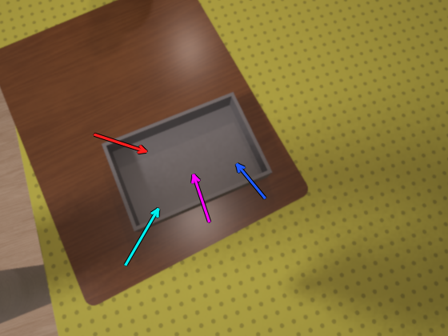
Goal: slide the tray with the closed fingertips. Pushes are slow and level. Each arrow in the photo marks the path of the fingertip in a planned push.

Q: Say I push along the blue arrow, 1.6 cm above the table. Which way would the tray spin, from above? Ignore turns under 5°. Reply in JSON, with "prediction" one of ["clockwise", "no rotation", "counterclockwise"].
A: {"prediction": "counterclockwise"}
